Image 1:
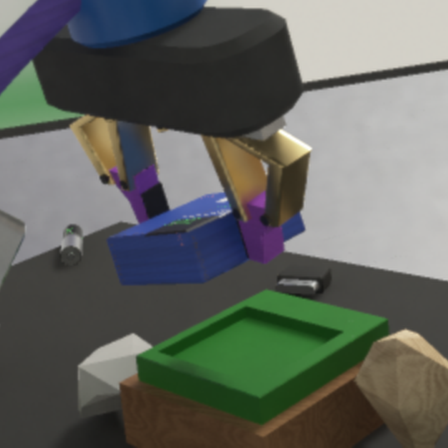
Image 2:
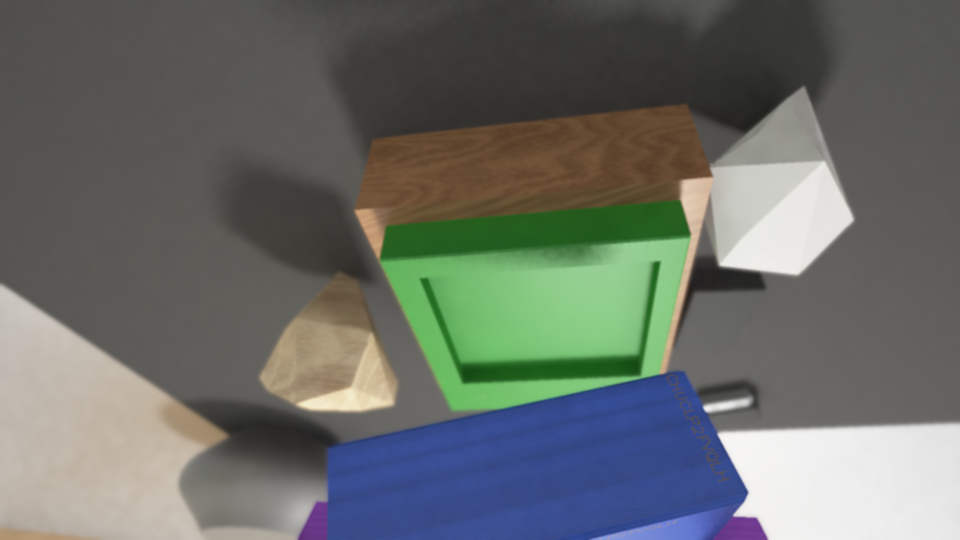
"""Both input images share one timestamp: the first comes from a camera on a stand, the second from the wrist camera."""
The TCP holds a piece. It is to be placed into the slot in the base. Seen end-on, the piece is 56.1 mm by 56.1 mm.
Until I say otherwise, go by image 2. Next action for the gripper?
Swing the piece's tail end 13° left and 4° away from the camera, pivoting on its leading end. Roll it 5° counterclockwise, as seen from its tail end. Shift the piece 8 mm right and 22 mm away from the camera. Then push it straight in.
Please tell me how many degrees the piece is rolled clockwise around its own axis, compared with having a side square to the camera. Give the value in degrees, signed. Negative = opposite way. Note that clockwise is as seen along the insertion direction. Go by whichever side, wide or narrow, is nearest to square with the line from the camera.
4
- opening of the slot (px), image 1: [250, 341]
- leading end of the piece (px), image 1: [212, 259]
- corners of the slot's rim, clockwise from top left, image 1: [157, 351], [245, 306], [344, 331], [256, 384]
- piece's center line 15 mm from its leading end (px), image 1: [201, 224]
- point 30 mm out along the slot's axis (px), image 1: [243, 275]
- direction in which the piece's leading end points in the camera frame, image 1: [0.31, 0.95, -0.01]
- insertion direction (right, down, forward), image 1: [0.12, 0.98, 0.13]
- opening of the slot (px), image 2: [543, 333]
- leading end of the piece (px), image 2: [514, 474]
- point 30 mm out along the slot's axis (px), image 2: [548, 438]
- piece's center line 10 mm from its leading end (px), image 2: [527, 527]
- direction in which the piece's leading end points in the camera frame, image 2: [-0.20, -0.72, 0.67]
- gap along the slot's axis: 46 mm
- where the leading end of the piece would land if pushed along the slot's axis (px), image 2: [513, 286]
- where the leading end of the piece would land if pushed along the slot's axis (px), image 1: [225, 365]
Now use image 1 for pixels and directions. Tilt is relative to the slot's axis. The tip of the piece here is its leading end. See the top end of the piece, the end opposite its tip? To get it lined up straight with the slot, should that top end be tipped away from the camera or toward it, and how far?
Toward the camera, 8 degrees.
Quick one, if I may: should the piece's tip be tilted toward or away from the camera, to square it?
Away
